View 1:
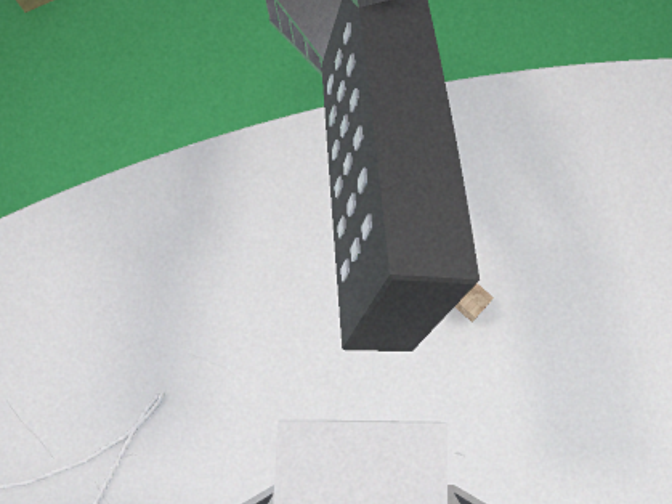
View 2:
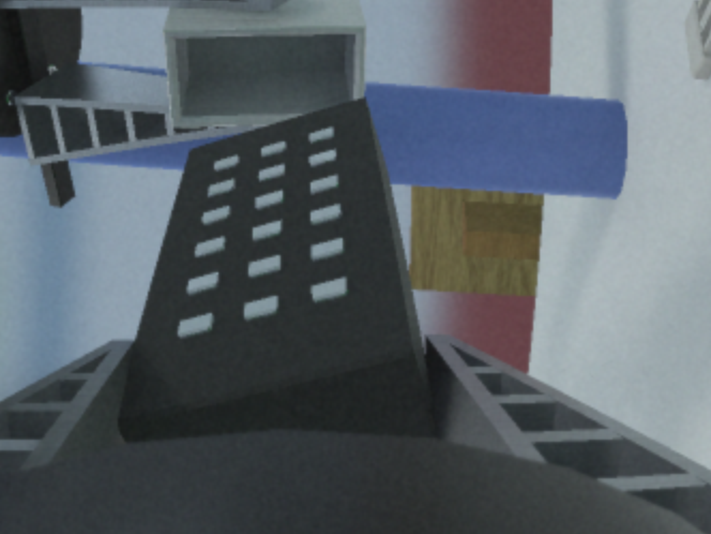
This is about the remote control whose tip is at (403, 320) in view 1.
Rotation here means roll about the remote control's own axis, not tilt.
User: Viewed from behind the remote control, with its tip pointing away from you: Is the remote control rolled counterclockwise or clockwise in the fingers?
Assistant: Counterclockwise

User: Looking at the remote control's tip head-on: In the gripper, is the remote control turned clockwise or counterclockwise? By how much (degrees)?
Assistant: Clockwise, 17°

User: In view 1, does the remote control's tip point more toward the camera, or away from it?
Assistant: Toward
